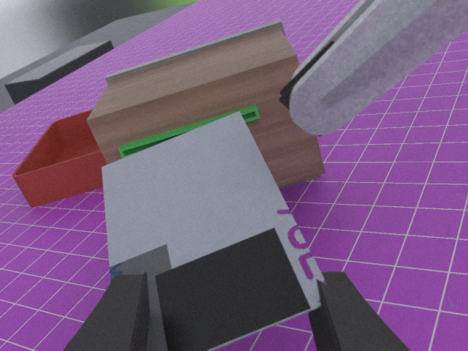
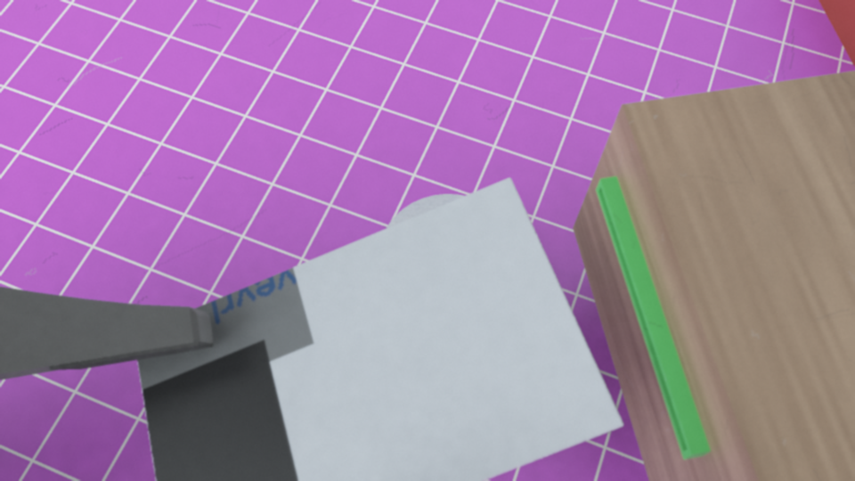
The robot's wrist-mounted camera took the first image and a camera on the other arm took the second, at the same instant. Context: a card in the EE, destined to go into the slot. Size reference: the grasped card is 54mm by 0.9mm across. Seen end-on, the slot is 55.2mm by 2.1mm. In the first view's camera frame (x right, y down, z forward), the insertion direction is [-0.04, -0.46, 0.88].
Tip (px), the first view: (170, 139)
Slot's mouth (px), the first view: (188, 134)
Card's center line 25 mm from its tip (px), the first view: (182, 182)
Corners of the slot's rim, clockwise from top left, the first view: (122, 151), (254, 111), (255, 116), (124, 155)
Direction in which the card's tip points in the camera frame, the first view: [-0.24, -0.61, 0.76]
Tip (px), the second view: (562, 291)
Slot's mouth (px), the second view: (639, 309)
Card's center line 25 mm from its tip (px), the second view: (440, 340)
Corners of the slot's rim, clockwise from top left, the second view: (601, 187), (686, 447), (683, 450), (598, 192)
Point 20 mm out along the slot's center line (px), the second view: (540, 326)
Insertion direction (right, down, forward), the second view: [0.98, -0.15, 0.10]
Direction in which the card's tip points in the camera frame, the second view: [0.92, -0.38, -0.06]
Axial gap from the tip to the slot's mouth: 15.4 mm
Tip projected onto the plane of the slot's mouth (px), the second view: (640, 278)
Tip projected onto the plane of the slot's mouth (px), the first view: (173, 123)
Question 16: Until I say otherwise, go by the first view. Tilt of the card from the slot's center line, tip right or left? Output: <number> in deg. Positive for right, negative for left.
-13
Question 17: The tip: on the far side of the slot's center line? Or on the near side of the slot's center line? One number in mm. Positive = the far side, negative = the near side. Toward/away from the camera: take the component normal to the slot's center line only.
-3.4
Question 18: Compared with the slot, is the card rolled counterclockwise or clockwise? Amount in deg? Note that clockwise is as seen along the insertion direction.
Counterclockwise, 2°
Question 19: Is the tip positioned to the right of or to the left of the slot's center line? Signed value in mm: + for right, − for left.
-6.3
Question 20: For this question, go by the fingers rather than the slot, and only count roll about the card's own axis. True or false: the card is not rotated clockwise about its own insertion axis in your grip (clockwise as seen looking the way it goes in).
True
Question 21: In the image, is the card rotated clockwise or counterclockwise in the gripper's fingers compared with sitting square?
counterclockwise
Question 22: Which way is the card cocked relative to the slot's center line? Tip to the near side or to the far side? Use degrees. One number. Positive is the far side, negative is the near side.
-9
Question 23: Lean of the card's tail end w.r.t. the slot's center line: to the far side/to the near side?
Far side
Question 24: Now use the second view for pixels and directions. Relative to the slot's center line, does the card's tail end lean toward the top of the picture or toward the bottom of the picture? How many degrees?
Down, 12°
